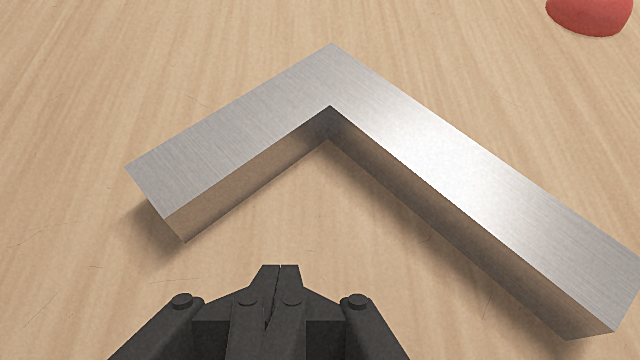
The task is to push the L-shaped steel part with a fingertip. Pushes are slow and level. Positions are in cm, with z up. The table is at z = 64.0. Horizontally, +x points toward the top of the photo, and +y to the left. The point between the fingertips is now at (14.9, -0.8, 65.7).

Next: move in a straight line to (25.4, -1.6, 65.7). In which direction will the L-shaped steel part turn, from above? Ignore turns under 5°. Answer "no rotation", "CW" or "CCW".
CW
